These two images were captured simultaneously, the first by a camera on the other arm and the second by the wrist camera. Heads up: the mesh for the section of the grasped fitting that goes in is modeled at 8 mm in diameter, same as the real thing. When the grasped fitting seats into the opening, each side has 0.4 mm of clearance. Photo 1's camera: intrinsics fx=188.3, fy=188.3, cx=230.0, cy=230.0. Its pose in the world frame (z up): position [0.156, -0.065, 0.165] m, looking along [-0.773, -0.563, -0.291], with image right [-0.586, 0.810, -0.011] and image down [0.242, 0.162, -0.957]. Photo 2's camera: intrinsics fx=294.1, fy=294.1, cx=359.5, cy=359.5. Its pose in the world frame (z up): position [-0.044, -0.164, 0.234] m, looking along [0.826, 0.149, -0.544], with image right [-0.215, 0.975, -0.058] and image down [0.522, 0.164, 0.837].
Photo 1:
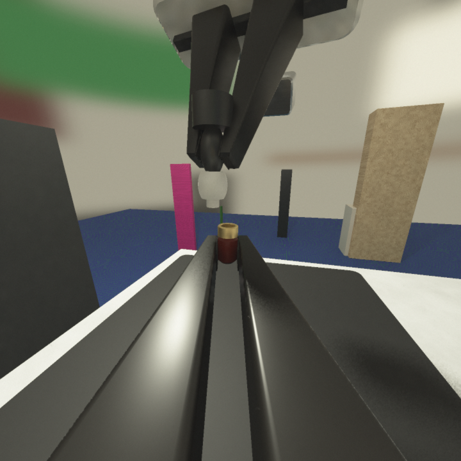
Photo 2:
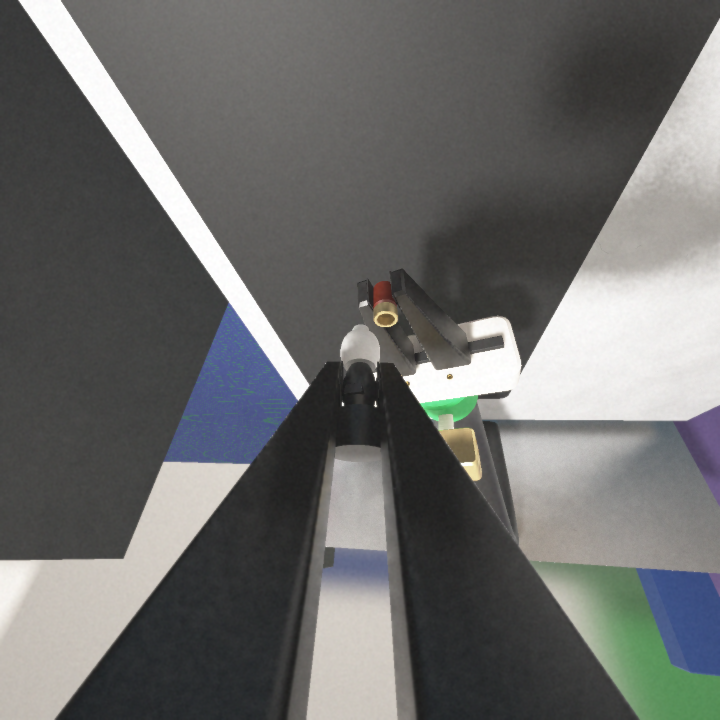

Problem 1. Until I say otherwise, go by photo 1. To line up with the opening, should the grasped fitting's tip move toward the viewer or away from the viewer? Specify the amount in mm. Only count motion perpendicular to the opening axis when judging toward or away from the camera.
Toward, 9 mm
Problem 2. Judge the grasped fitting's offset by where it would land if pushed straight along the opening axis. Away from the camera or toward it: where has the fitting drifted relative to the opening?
Away from it
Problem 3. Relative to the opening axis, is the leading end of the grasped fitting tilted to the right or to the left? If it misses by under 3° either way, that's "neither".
neither
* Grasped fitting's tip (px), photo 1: [212, 206]
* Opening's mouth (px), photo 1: [228, 225]
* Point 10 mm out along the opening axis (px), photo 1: [228, 209]
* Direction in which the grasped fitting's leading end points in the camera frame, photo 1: [-0.03, 0.95, 0.30]
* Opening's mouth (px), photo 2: [385, 319]
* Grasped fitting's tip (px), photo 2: [360, 329]
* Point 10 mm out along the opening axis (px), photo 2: [386, 335]
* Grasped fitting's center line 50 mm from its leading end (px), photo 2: [358, 429]
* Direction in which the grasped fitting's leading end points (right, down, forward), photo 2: [0.02, -0.84, 0.55]
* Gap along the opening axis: 10 mm
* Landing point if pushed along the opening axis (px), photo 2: [361, 314]
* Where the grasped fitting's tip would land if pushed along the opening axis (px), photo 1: [212, 221]
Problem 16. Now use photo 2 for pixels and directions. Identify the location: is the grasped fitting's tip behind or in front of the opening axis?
In front
